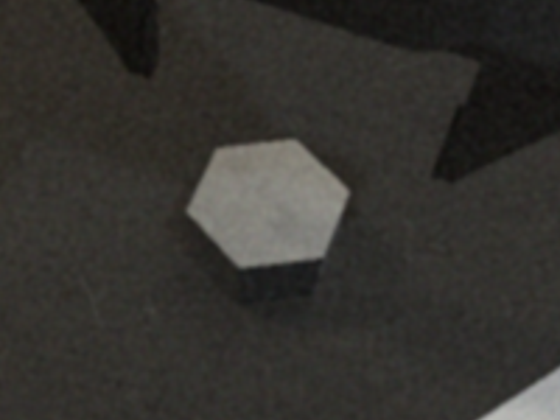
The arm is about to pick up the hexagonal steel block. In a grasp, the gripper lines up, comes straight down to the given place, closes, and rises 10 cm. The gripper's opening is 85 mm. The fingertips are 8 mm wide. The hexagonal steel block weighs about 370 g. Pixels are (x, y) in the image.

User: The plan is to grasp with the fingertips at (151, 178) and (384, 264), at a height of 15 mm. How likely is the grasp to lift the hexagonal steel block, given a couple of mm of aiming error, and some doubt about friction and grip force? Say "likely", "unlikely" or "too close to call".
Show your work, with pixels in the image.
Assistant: Way in: clear.
The fingers overlap it by 10 mm from their tips.
Width at the pads: 46 mm
Once gripped, the pads press on it head-on.
Weight: about 370 g
Center of mass: (265, 222), 1 mm horizontally from the middle of where it's gripped
The pads can hold that.
Answer: likely
